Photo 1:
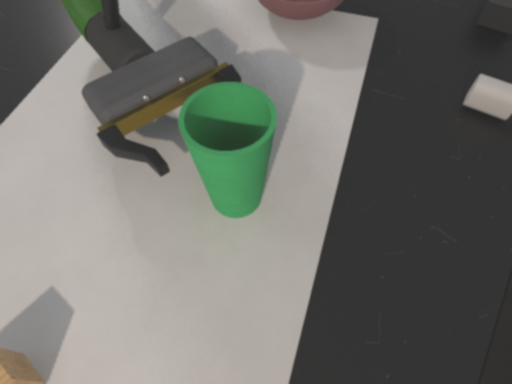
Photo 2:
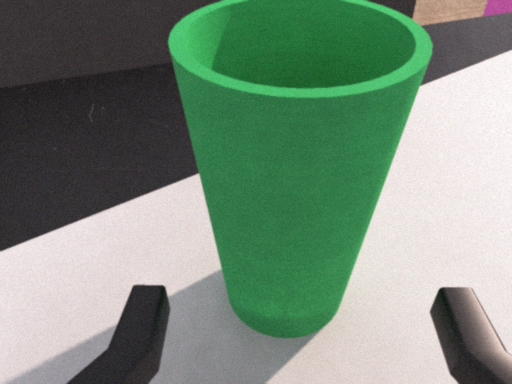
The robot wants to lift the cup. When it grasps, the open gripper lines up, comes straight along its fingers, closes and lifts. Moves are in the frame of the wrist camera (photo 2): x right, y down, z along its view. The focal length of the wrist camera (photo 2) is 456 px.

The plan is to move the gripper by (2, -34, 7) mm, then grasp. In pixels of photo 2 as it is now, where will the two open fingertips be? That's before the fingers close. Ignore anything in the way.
(180, 172) and (431, 173)

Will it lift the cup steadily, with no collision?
Yes

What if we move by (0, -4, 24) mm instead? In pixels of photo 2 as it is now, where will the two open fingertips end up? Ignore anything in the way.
(182, 269) and (404, 270)

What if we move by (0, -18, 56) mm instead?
(196, 218) and (377, 219)
